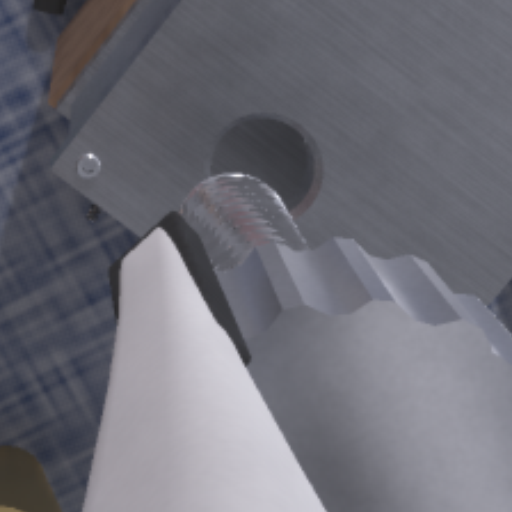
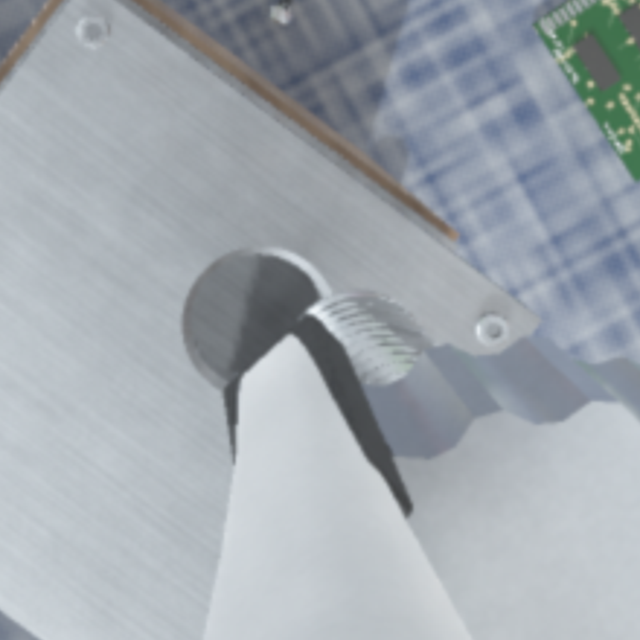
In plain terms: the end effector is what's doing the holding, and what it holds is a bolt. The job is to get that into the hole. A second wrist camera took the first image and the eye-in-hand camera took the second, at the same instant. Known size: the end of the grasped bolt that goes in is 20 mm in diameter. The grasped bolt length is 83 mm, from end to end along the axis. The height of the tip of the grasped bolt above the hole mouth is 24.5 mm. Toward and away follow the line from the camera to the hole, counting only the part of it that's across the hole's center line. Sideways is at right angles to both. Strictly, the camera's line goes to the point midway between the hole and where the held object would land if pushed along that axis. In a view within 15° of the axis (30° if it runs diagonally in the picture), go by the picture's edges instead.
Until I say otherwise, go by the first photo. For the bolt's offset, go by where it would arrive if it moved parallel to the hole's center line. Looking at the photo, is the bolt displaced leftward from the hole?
Yes
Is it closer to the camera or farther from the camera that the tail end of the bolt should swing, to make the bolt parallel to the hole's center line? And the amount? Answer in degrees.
0°
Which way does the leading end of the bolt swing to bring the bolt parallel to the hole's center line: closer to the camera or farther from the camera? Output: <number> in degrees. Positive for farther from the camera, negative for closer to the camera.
0
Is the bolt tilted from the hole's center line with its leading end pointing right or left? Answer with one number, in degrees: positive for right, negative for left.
0
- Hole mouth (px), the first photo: (263, 170)
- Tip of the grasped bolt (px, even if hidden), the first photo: (231, 225)
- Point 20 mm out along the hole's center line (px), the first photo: (283, 205)
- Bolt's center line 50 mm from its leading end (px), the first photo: (287, 367)
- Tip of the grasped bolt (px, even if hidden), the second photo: (355, 361)
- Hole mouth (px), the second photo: (259, 324)
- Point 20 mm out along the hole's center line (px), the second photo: (277, 367)
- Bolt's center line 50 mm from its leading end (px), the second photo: (454, 528)
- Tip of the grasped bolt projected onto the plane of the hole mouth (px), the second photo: (324, 309)
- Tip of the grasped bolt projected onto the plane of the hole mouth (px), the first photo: (214, 180)
